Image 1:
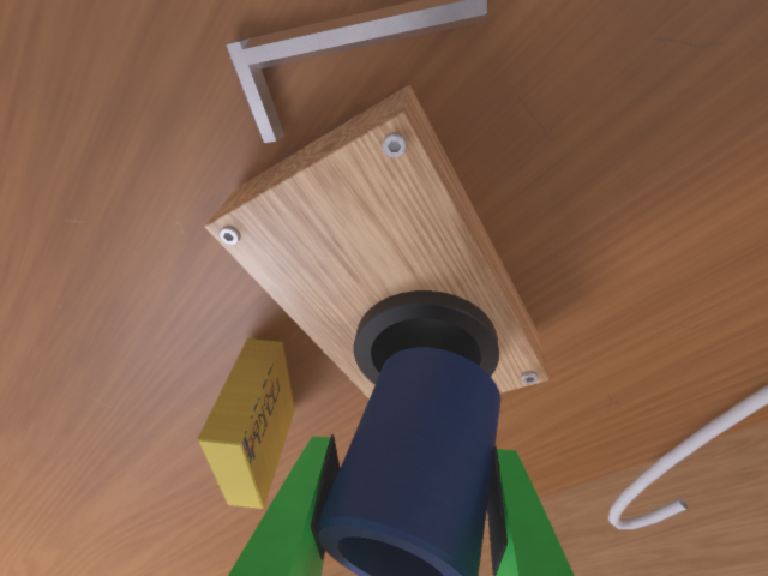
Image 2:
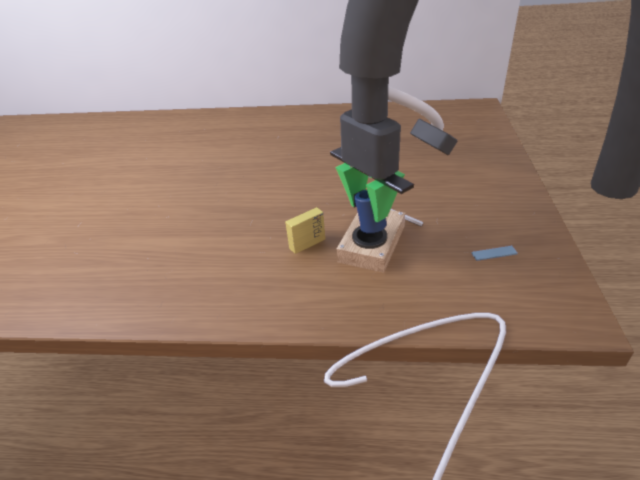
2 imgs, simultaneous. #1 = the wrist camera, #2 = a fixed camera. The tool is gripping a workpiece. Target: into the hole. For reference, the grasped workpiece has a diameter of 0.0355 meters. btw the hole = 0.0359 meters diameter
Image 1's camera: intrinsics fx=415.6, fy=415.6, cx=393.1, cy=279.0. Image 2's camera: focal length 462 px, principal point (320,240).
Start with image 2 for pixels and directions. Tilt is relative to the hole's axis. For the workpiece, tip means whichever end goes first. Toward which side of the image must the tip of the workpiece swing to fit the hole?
Left
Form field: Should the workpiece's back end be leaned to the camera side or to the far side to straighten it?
The back end should be leaned 9° to the camera side.
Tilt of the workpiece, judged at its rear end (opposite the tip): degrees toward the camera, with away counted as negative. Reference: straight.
-9°
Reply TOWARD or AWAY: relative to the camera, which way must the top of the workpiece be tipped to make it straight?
TOWARD
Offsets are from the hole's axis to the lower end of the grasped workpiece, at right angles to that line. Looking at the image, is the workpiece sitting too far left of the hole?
No
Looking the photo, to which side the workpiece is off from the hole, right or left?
Right
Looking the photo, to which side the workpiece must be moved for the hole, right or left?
Left
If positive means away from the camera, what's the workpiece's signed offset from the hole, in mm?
-0.8 mm
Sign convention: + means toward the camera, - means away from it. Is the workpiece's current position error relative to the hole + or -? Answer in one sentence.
The error is +.
